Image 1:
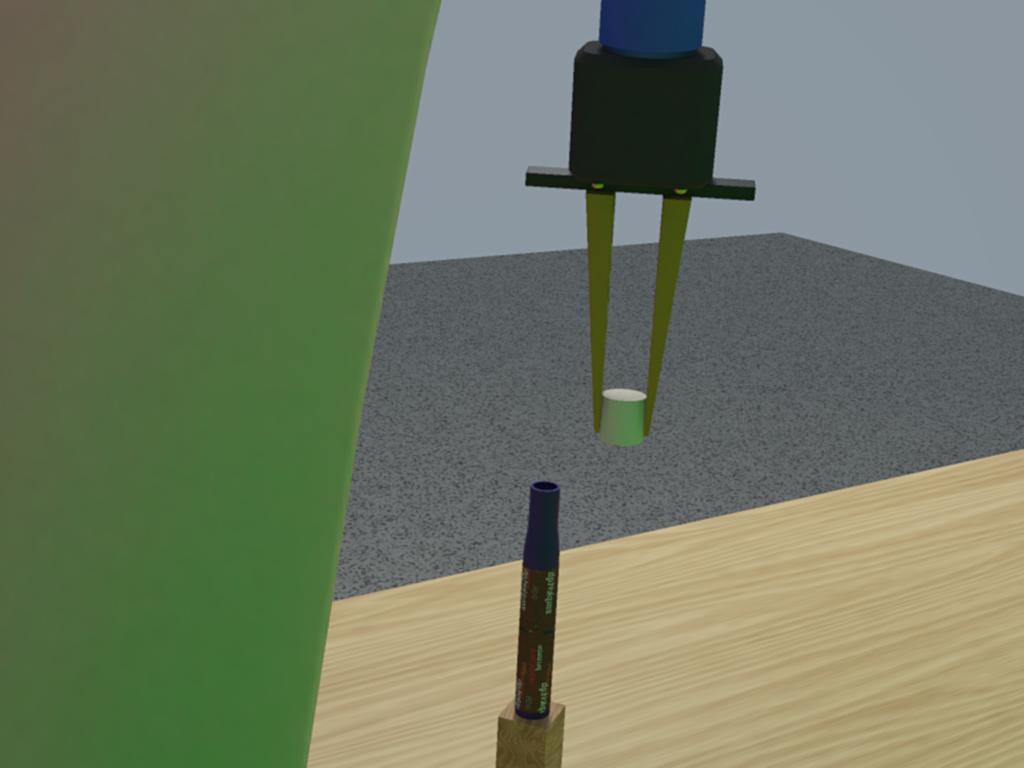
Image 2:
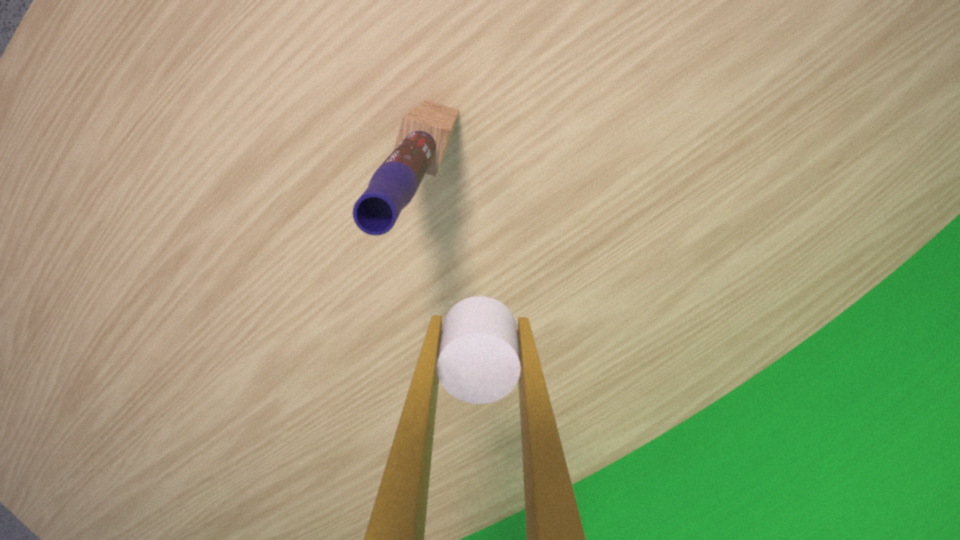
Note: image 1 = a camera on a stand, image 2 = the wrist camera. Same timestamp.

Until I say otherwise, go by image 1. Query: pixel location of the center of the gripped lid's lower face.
(621, 439)
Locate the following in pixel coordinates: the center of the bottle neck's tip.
(545, 486)
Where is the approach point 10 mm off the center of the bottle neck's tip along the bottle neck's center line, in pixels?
(546, 466)
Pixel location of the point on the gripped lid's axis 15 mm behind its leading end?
(623, 408)
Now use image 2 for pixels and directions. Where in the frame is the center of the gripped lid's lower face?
(480, 329)
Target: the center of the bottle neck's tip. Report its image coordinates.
(374, 214)
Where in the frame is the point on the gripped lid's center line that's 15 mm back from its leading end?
(479, 356)
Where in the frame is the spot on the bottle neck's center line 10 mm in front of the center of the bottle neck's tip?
(367, 224)
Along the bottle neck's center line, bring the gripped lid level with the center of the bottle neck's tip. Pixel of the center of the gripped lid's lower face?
(481, 277)
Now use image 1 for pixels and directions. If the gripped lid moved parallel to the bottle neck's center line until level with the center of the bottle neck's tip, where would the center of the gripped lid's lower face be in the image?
(615, 509)
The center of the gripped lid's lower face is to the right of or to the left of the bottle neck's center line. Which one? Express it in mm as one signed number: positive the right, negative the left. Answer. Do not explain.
34.0
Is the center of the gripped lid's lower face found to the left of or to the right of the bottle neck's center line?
right
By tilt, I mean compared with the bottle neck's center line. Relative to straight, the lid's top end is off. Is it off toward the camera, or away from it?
away
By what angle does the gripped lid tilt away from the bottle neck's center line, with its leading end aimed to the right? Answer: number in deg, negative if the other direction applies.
0
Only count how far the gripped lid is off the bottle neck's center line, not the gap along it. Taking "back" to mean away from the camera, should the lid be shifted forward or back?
back
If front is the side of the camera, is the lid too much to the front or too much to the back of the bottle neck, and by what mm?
Too much to the front, 23.1 mm.
